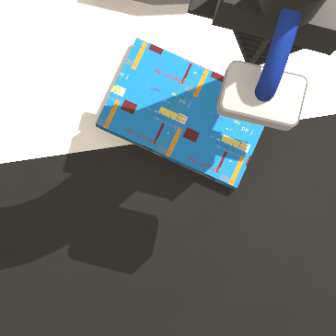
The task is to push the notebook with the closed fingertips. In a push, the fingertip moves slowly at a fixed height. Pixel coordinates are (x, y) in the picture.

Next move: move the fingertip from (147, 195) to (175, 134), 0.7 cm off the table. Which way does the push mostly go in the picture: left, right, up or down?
up

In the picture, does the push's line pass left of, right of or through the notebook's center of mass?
Through it

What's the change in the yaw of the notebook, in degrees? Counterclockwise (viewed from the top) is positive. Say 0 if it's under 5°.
0
